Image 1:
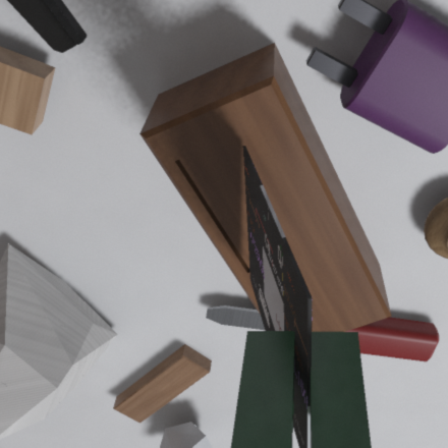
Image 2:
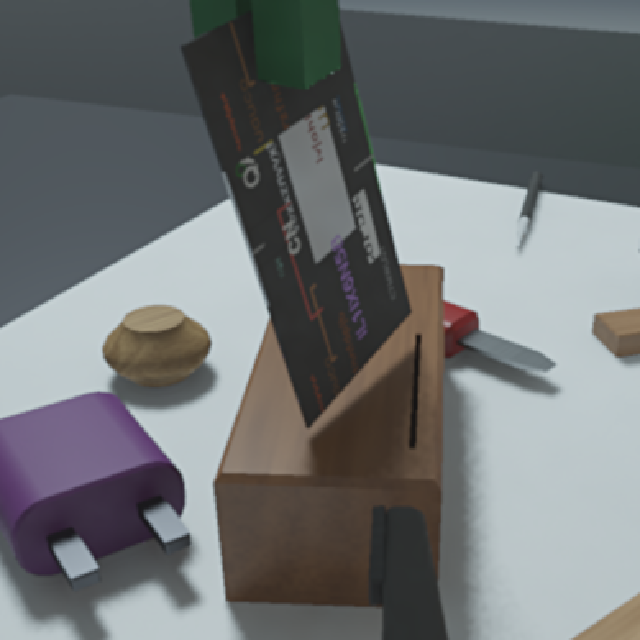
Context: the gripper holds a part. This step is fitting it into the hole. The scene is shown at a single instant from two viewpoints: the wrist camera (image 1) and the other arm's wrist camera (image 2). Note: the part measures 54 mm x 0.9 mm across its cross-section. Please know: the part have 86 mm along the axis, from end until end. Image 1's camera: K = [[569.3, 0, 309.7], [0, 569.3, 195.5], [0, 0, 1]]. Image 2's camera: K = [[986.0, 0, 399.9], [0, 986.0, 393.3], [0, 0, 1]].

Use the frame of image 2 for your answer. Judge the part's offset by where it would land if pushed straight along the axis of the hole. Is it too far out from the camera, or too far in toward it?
Too far out from the camera, 1 mm.
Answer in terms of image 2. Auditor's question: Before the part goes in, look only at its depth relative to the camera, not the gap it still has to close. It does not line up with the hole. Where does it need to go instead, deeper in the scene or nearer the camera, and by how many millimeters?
Nearer the camera, 1 mm
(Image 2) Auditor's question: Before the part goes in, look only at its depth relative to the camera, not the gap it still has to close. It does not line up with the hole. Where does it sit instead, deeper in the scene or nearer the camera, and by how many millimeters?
Deeper in the scene, 1 mm
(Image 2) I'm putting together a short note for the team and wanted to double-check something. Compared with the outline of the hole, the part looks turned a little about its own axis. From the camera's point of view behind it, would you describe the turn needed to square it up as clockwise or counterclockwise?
Counterclockwise
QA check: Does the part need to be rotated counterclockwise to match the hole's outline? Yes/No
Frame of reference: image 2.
Yes
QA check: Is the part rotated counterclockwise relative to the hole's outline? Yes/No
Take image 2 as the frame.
No
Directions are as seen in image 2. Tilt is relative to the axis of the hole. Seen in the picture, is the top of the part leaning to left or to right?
left
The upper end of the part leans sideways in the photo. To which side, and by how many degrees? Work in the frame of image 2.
Left, 14°
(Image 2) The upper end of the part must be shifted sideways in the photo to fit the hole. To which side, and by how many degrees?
Right, 14°
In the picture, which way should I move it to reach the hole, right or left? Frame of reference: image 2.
right
